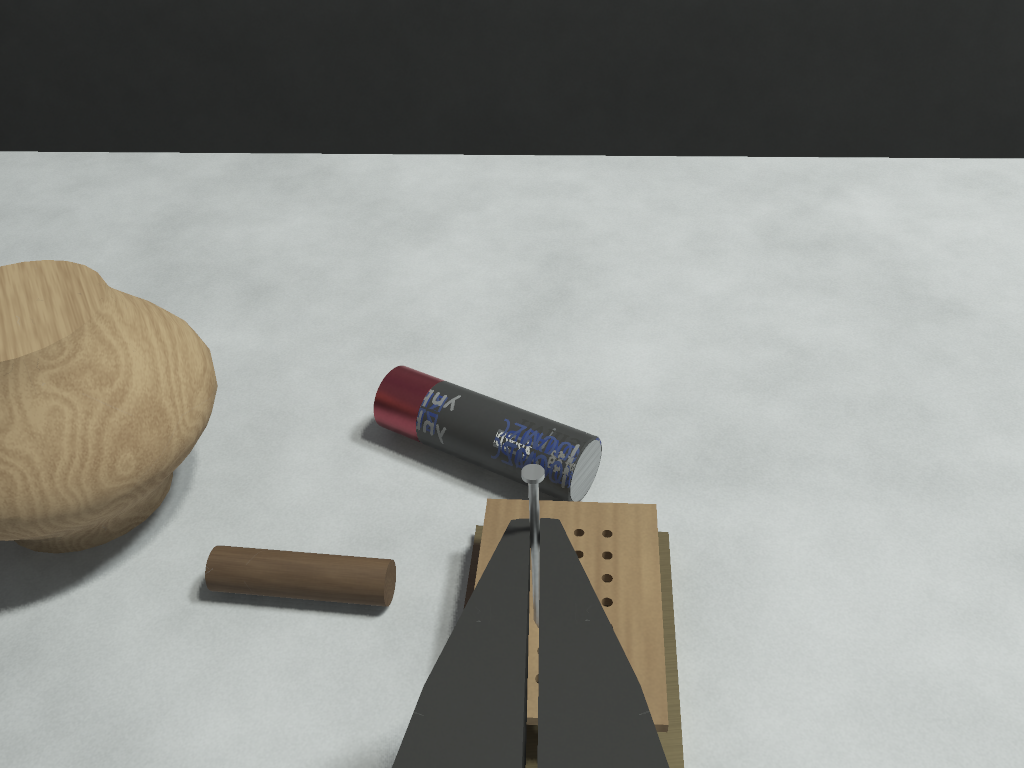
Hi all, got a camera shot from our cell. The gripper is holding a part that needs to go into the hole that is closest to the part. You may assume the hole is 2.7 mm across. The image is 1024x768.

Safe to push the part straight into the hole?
Yes. It's lined up and straight, so guide it straight in.
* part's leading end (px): (538, 627)
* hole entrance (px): (541, 678)
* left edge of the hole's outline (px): (535, 678)
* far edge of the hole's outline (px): (541, 673)
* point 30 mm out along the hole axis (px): (538, 591)
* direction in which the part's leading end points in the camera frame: [0.04, 0.78, 0.62]
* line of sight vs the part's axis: 37°
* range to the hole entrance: 21.3 cm
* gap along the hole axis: 18.1 mm
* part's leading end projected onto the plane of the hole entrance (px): (540, 677)
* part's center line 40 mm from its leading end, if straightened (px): (534, 491)
